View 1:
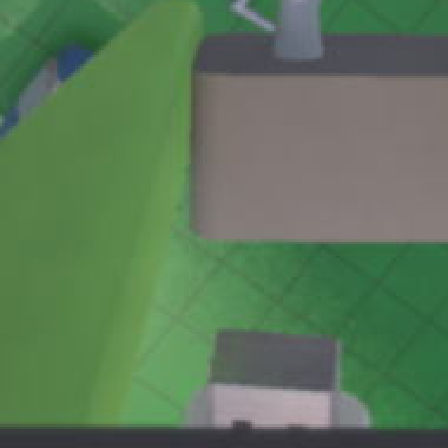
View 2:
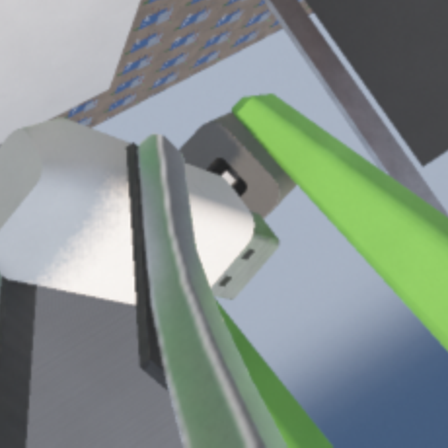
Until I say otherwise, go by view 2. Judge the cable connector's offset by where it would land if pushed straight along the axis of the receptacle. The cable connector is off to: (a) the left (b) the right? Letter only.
b

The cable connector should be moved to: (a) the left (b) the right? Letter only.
a

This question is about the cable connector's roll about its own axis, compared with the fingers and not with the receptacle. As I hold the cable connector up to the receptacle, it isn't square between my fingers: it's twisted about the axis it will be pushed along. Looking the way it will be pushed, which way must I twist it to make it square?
Clockwise

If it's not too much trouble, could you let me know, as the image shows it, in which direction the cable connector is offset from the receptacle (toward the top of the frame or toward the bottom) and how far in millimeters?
Toward the bottom of the frame, 6 mm

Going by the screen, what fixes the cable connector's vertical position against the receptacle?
Bring it higher

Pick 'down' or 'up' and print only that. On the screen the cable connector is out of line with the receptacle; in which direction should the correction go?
up

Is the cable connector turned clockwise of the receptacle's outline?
No.

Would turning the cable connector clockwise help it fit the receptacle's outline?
Yes.

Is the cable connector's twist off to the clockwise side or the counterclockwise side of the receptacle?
counterclockwise

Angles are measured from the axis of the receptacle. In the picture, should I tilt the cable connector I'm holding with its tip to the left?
Yes

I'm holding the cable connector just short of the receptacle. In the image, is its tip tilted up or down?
Down

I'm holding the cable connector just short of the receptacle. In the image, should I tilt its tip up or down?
Up
